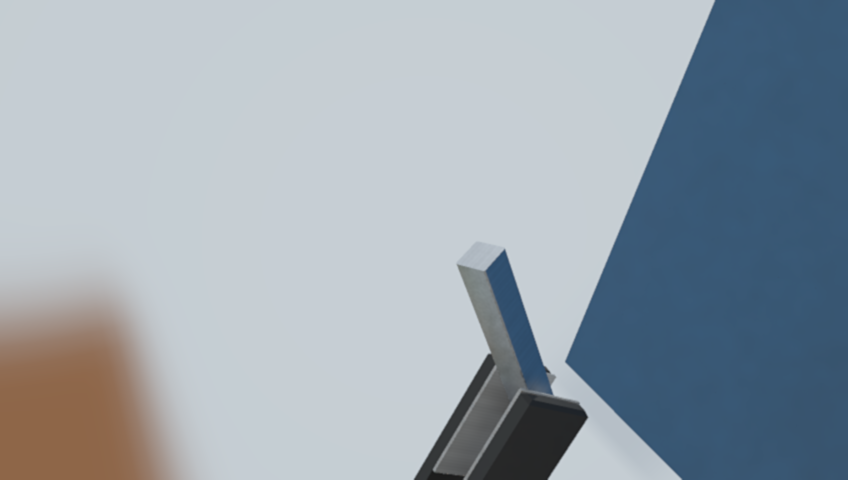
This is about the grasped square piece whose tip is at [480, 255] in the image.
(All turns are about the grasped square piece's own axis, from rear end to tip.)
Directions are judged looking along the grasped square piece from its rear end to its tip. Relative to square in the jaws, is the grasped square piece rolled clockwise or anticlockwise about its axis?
clockwise
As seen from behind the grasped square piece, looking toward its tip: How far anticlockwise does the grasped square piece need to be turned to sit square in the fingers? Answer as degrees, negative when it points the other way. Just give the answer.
27
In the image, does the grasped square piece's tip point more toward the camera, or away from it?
toward
